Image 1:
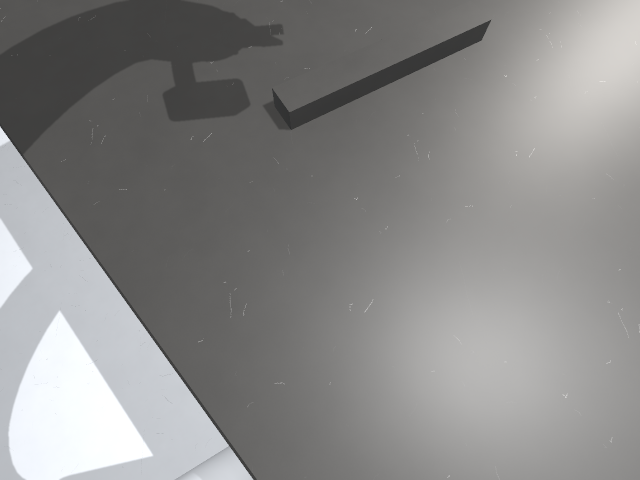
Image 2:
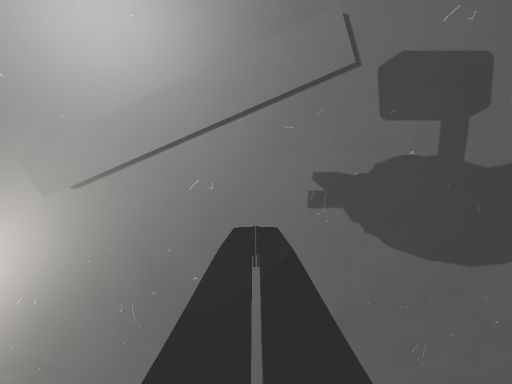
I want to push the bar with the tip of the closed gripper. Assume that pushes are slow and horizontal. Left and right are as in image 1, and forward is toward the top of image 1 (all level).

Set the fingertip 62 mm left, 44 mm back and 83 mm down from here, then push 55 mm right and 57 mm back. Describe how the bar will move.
It slides, and turns counterclockwise by about 25° (seen from above).
